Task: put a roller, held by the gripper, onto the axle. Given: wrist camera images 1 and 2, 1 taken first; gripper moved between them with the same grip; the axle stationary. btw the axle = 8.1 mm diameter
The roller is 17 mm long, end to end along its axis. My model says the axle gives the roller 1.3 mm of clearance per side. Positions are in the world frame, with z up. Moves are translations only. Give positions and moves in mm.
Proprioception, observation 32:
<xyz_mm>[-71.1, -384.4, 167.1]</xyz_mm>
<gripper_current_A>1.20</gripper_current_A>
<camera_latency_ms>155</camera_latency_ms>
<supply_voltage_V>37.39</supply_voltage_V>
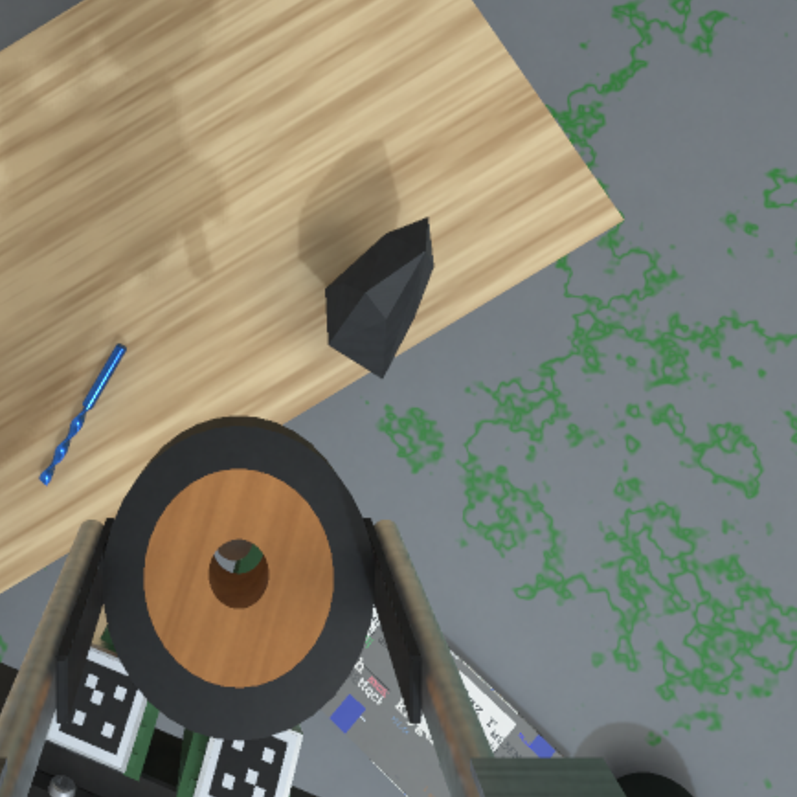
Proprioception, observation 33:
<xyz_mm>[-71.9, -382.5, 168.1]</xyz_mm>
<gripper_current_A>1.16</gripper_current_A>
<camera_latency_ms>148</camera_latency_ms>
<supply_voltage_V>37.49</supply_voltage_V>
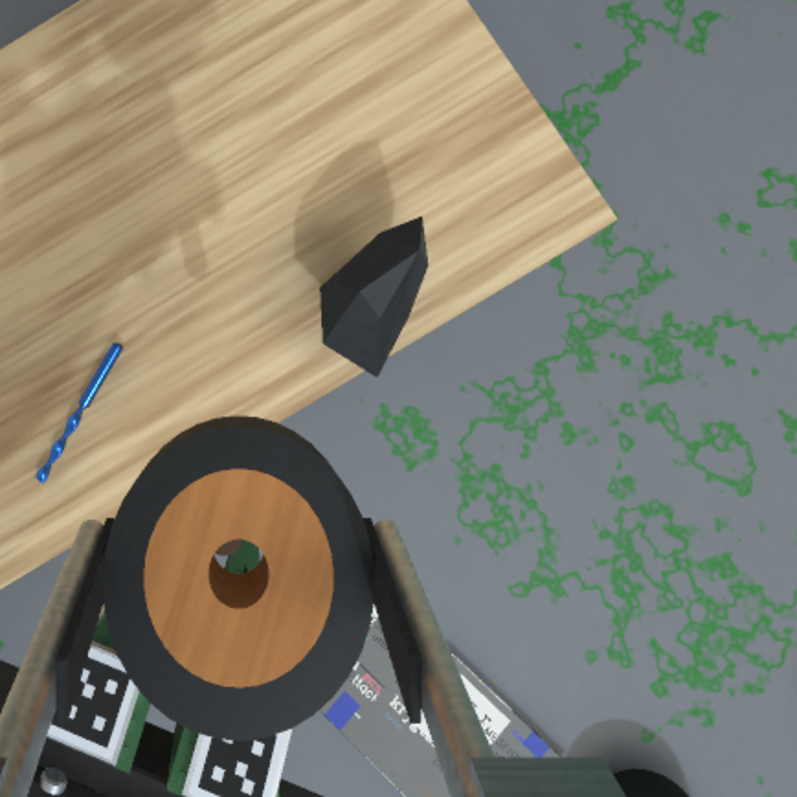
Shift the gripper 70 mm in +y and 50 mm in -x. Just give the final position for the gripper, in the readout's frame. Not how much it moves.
[-121.9, -312.5, 168.1]
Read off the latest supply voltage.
37.49 V
